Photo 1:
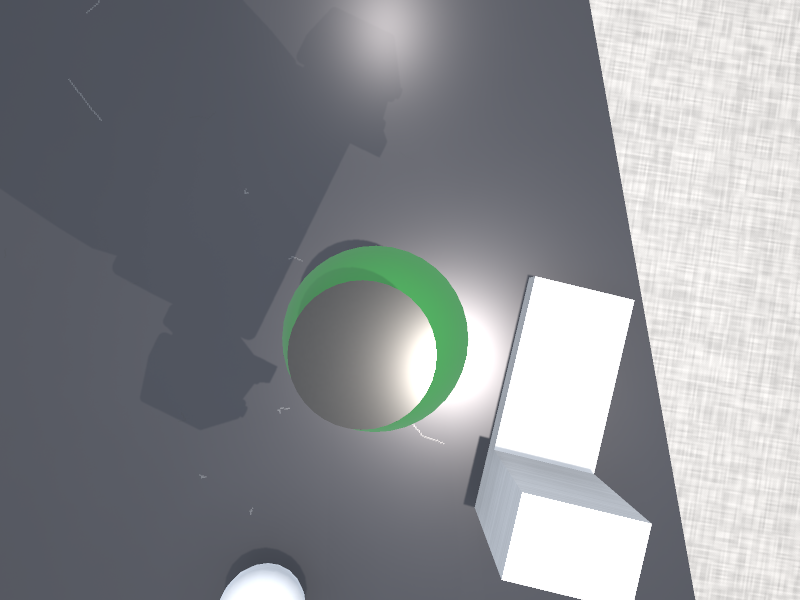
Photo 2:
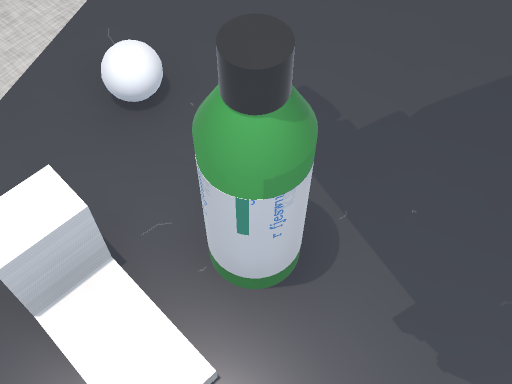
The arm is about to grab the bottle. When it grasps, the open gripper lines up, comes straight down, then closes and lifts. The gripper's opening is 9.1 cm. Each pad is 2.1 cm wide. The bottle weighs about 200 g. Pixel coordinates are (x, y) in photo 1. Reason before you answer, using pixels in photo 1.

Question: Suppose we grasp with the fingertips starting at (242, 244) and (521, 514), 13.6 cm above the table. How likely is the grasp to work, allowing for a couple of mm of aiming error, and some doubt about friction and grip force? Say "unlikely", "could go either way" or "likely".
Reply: Way in: clear.
The fingers overlap it by 2.3 cm from their tips.
Width at the pads: 2.8 cm
Once gripped, the pads press on it head-on.
Weight: about 200 g
Center of mass: (381, 331), 0.5 cm horizontally from the middle of where it's gripped
The pads can hold that.
Answer: likely
